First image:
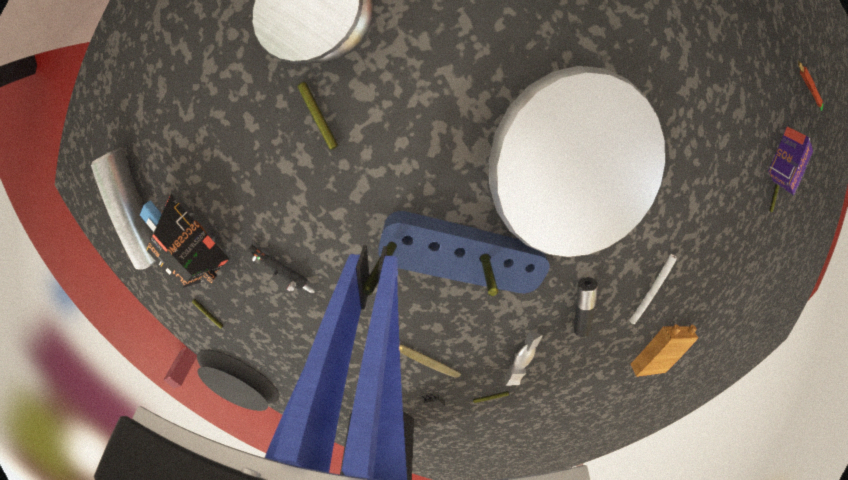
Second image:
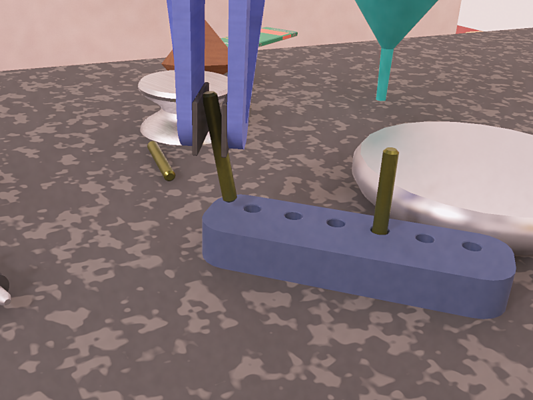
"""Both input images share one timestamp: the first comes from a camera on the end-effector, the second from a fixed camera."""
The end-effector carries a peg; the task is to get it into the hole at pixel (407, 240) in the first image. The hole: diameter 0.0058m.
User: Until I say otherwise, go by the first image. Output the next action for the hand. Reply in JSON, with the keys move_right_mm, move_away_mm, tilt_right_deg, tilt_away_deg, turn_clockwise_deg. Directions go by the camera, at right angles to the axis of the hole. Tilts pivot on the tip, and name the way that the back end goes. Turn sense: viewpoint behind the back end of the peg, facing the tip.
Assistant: {"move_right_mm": 7.1, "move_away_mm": -1.9, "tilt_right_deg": 11, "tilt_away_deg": -1, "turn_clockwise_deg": 0}
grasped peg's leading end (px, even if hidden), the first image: x=392, y=244
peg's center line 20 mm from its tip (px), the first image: x=379, y=268
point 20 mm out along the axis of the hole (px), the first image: x=404, y=264
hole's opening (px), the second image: x=252, y=208
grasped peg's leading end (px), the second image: x=230, y=200
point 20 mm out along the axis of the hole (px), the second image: x=254, y=152
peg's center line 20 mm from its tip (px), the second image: x=219, y=143
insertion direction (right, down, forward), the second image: [-0.05, 0.90, 0.44]
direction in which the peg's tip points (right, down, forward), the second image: [0.15, 0.90, 0.42]
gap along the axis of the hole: 3 mm
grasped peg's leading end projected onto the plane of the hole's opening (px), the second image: x=230, y=208
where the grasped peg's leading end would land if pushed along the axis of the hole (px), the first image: x=393, y=241
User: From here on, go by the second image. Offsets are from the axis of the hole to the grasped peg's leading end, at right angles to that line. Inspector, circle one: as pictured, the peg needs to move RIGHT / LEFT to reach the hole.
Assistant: Right
